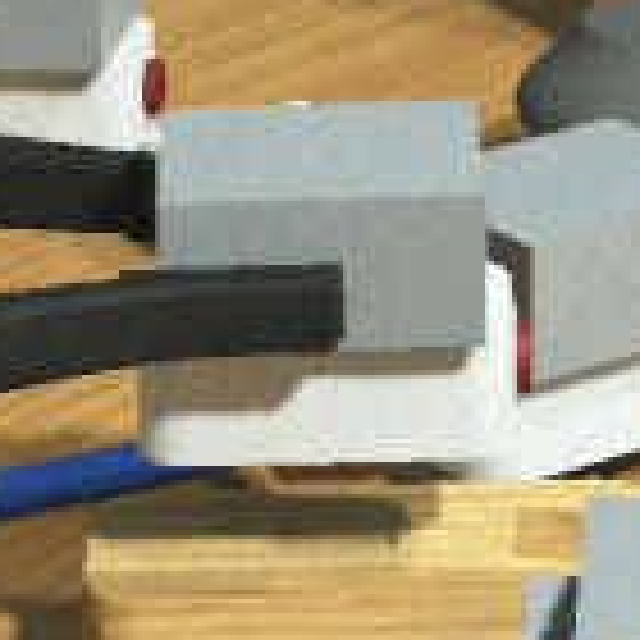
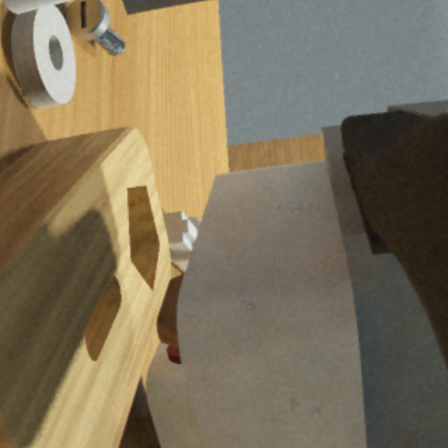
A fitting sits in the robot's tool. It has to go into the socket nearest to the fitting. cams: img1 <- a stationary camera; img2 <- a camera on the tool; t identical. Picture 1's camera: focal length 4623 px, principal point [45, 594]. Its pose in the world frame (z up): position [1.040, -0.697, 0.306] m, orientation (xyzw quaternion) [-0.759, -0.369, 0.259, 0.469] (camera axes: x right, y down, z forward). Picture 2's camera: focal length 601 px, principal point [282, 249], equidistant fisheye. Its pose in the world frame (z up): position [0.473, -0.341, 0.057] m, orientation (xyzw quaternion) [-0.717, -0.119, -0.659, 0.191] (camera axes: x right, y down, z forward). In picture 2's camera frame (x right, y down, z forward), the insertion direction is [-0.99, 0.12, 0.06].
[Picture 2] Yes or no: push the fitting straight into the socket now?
Yes. It's lined up and straight, so slide it straight in.

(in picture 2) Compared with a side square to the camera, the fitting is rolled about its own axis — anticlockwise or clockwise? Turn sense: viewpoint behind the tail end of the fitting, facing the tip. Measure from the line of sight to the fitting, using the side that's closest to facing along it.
anticlockwise
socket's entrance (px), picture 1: [328, 541]
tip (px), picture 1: [327, 476]
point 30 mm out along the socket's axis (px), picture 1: [324, 352]
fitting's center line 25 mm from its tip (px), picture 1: [323, 317]
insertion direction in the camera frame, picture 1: [0.05, 0.90, 0.42]
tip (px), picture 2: [166, 309]
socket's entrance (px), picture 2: [104, 315]
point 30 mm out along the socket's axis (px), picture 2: [289, 295]
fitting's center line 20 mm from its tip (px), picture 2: [292, 295]
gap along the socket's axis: 10.5 mm
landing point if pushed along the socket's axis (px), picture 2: [104, 315]
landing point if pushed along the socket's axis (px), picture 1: [328, 541]

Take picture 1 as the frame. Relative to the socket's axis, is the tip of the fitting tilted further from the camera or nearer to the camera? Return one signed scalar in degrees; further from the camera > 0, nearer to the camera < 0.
0.0
